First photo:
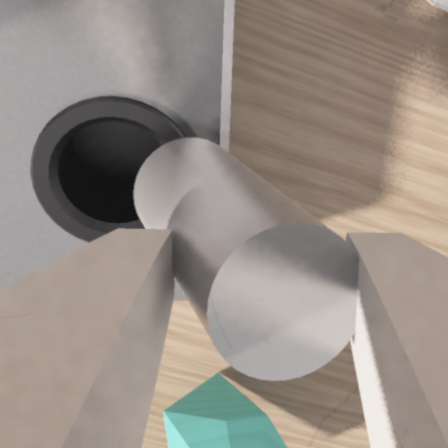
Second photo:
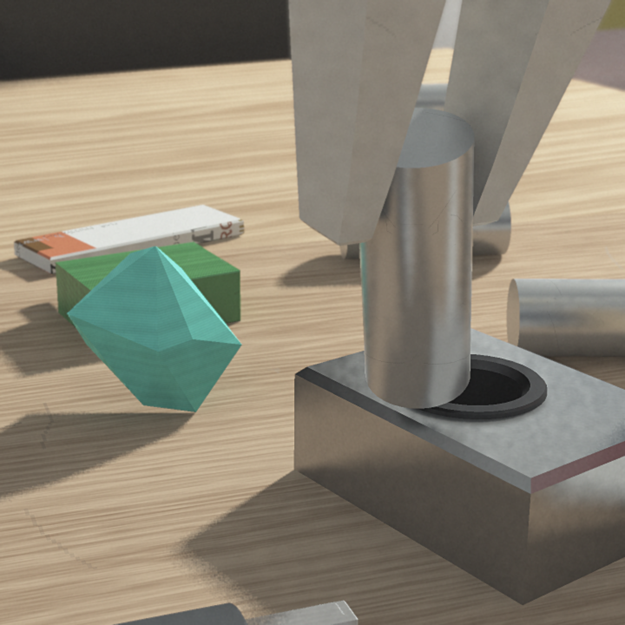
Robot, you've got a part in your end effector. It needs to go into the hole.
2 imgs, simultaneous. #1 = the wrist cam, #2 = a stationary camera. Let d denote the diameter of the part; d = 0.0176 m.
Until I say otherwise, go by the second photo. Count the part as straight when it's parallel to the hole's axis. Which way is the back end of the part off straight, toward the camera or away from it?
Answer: Toward the camera, by 18°.
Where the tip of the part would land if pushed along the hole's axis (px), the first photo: x=189, y=180
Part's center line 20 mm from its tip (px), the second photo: x=416, y=277
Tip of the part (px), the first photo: x=189, y=192
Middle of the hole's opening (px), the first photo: x=114, y=177
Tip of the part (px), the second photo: x=417, y=373
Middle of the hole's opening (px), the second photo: x=469, y=381
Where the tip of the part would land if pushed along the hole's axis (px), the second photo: x=416, y=397
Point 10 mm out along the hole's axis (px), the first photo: x=107, y=205
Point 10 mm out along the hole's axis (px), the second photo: x=472, y=327

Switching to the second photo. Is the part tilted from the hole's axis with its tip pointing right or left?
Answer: Right

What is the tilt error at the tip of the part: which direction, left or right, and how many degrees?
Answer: Right, 2°

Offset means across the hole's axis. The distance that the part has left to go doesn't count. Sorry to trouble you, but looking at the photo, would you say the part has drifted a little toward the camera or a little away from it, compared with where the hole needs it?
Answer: toward

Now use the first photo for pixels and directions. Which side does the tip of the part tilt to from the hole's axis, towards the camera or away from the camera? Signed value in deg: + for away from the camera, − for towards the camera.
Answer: 13

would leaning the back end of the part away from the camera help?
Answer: yes

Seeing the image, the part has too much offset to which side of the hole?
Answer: The right
